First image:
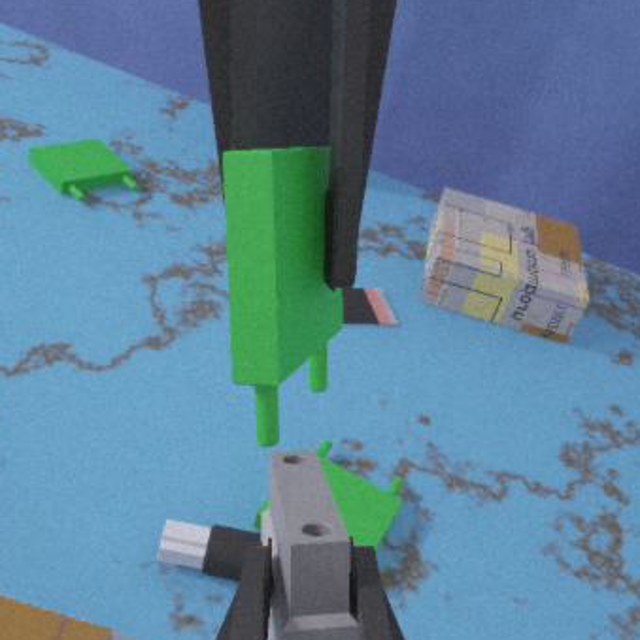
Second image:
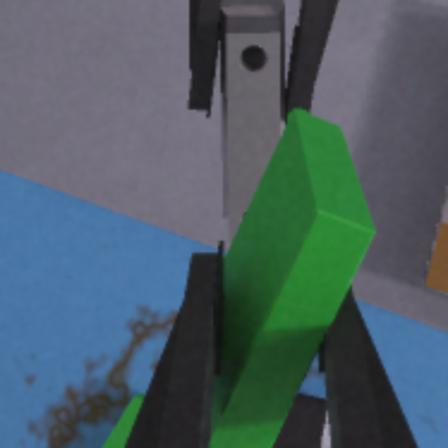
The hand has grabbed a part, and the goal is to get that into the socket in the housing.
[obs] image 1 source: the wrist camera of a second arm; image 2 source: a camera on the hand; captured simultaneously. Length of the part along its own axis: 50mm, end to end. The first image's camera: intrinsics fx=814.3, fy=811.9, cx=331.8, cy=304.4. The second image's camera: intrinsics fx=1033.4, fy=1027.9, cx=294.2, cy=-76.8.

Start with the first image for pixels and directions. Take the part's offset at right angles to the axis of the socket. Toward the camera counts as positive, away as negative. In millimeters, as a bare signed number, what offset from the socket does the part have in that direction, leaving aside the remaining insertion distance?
-5
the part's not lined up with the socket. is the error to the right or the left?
to the left
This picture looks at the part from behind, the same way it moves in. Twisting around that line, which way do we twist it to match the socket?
Counterclockwise.
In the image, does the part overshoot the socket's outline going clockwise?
Yes.
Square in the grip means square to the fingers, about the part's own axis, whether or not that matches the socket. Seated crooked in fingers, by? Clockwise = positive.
+25°
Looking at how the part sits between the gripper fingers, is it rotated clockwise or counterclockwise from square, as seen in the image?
Clockwise
